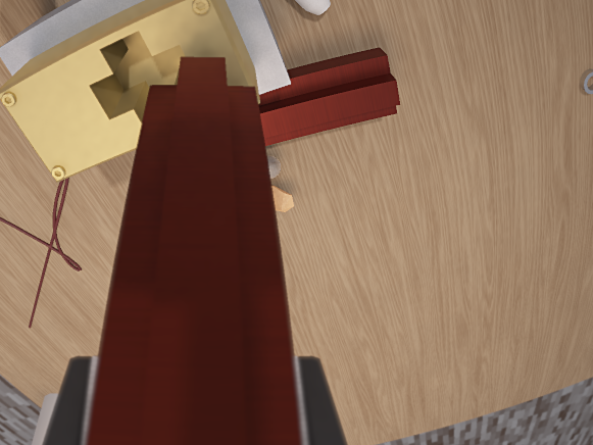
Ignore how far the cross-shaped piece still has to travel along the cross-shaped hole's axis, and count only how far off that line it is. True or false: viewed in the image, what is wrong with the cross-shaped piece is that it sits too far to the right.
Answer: True
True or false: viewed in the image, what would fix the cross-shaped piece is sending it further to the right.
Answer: False
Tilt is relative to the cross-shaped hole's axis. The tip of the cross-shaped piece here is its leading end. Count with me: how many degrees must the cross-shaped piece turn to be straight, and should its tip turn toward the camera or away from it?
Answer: 5 degrees, away from the camera.
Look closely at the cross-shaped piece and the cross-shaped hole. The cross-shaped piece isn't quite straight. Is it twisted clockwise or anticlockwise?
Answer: clockwise
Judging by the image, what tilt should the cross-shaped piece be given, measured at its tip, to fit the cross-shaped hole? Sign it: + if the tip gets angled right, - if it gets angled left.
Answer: 4°
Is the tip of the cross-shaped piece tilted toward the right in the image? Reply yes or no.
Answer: no
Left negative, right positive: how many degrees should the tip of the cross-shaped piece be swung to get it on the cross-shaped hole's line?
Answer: 4°
